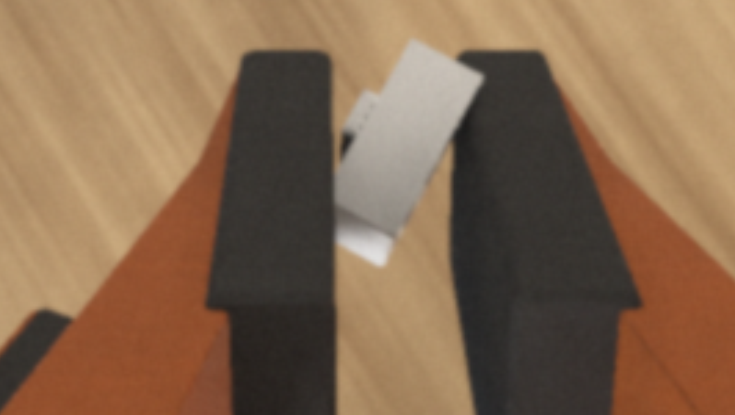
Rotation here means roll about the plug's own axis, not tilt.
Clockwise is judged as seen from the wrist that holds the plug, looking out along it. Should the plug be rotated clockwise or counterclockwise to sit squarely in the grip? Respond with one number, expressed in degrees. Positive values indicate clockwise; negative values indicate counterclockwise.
-29
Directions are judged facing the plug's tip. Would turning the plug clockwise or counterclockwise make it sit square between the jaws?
Clockwise
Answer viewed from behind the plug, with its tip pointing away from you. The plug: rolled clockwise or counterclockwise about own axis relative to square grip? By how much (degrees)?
Clockwise, 29°
